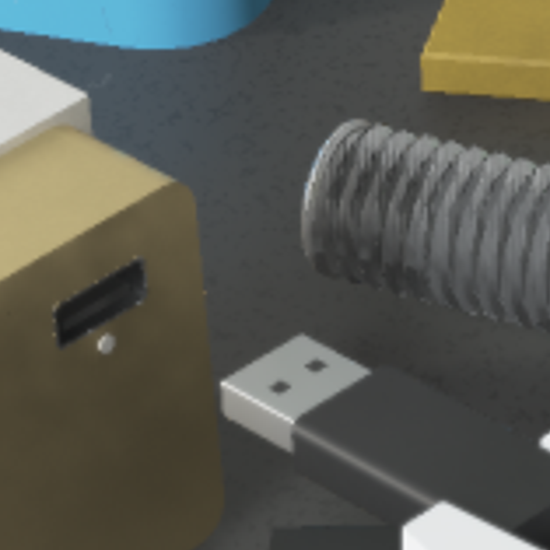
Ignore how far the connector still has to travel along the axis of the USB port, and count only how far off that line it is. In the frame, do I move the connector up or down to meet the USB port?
down

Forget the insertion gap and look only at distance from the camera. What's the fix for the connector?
Move it toward the camera.

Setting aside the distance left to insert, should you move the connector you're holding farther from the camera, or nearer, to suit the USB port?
Nearer

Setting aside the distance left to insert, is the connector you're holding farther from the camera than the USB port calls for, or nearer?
Farther
